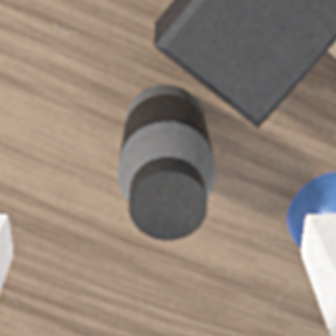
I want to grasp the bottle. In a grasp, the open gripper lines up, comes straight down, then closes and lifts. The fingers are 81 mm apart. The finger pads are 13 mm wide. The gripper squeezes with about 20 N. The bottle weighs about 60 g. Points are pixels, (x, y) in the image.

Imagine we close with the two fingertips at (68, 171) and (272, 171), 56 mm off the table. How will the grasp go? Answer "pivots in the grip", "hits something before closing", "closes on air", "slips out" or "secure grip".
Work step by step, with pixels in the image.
Way in: clear.
The fingers overlap it by 27 mm from their tips.
Width at the pads: 37 mm
Once gripped, the pads press on it head-on.
Weight: about 60 g
Center of mass: (166, 154), 1 mm horizontally from the middle of where it's gripped
The pads can hold that.
Answer: secure grip
